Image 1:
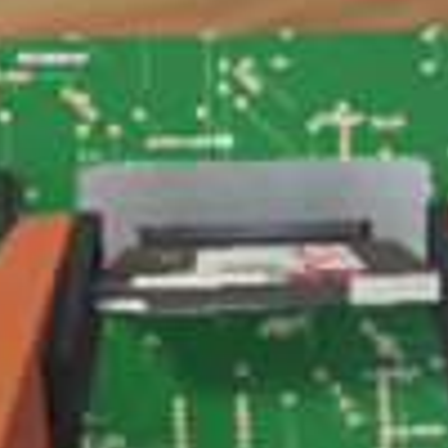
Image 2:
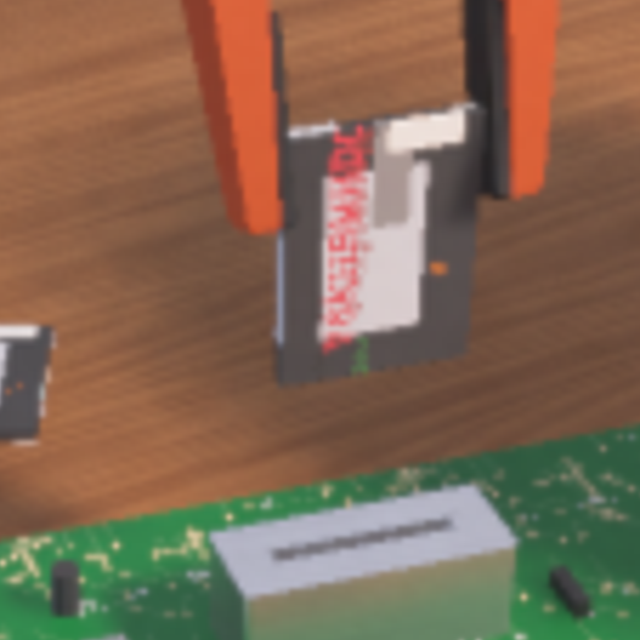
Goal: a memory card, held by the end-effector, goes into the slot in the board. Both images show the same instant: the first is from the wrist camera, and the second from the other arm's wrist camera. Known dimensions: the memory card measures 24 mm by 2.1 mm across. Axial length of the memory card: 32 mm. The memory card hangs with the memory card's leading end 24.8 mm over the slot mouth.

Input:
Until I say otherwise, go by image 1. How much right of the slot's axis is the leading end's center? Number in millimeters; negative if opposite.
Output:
0

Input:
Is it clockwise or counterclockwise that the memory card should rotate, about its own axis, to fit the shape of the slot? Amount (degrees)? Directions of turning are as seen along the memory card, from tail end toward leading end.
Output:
0 deg

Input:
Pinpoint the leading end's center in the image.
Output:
(260, 255)

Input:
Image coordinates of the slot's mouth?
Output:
(255, 235)

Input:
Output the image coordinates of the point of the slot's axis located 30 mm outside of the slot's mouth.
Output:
(260, 260)

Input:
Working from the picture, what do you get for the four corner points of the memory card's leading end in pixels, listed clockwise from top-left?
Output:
(124, 247), (394, 238), (395, 262), (125, 270)

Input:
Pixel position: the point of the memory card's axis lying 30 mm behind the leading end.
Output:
(267, 291)

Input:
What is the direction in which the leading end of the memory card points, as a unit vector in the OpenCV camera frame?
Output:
[-0.05, 0.13, 0.99]

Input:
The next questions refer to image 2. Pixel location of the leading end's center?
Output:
(371, 368)

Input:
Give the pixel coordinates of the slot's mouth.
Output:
(363, 539)

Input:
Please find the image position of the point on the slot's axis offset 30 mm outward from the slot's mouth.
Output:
(373, 330)

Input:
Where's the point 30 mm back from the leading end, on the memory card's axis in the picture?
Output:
(383, 136)

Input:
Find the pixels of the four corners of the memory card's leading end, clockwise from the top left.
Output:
(274, 380), (459, 348), (466, 356), (280, 389)

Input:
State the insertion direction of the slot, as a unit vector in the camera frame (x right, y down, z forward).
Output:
[0.03, 0.79, 0.61]

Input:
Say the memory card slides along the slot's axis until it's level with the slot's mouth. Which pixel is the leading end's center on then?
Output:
(362, 539)

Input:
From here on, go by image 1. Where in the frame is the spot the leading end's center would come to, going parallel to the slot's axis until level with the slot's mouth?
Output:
(256, 235)
